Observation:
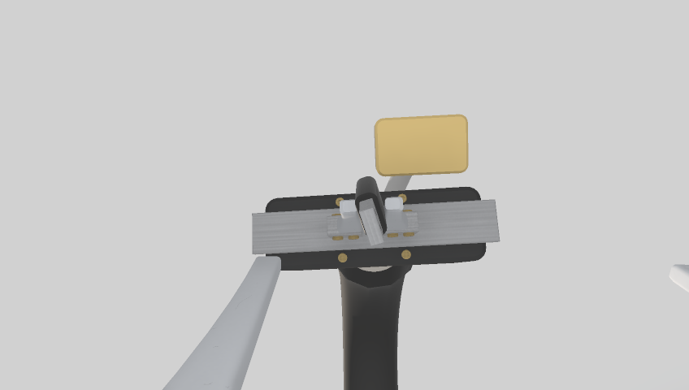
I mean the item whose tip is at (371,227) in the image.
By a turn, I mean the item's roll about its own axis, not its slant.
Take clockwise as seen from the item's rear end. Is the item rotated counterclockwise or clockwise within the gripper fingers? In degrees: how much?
Clockwise, 14°
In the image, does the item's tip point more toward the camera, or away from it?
Toward
